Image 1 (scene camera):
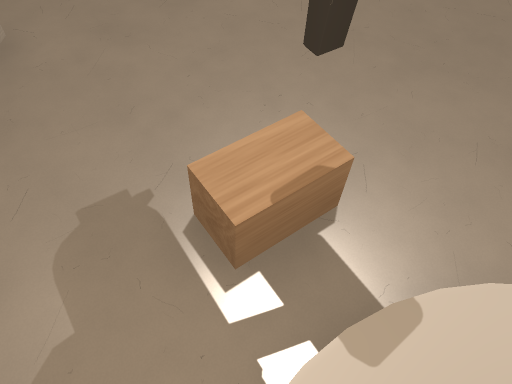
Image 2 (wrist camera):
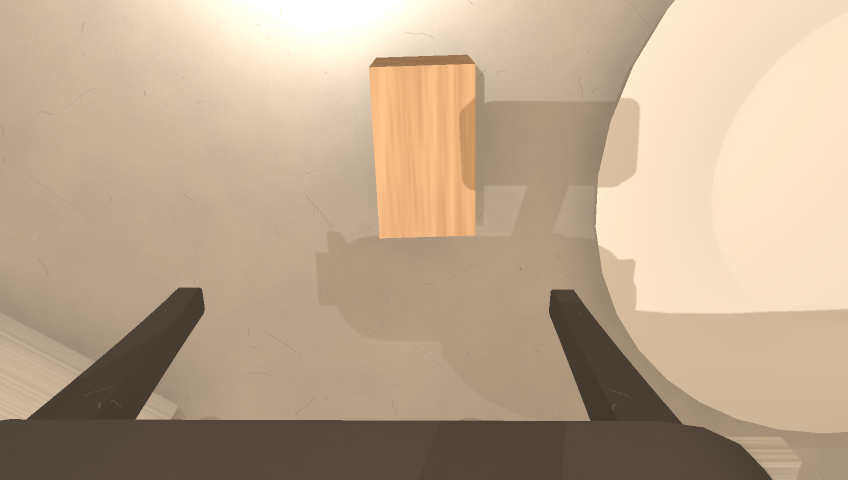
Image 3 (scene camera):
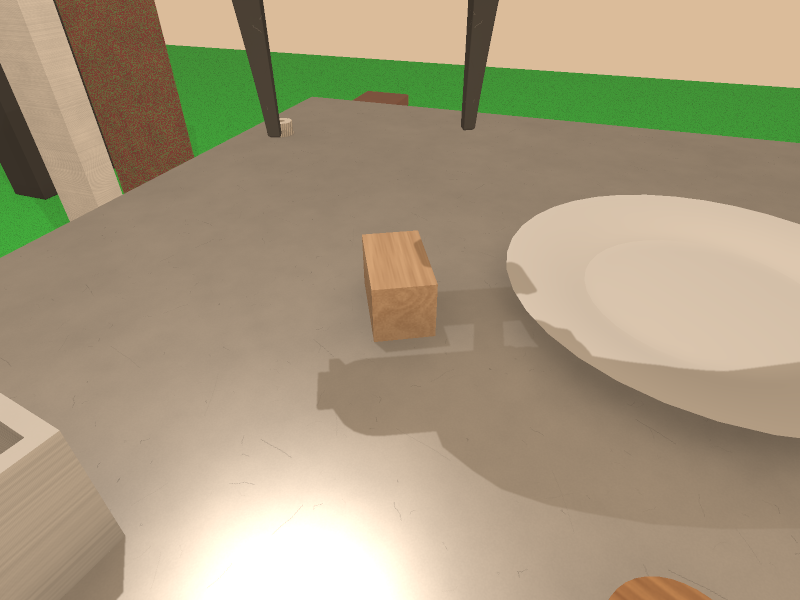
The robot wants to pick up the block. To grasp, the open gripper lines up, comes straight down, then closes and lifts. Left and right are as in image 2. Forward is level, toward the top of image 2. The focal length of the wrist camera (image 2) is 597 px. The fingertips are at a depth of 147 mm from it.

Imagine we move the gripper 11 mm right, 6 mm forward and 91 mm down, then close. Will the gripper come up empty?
No

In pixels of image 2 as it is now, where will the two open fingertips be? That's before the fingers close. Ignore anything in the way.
(311, 175) and (532, 176)

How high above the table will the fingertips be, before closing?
25 mm

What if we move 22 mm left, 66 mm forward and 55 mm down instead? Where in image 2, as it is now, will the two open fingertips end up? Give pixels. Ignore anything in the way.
(158, 8) and (452, 11)

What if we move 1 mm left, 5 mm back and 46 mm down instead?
(251, 246) and (517, 248)

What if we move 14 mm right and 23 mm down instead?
(280, 261) and (582, 262)

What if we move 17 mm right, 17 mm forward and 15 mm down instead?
(280, 213) and (608, 215)
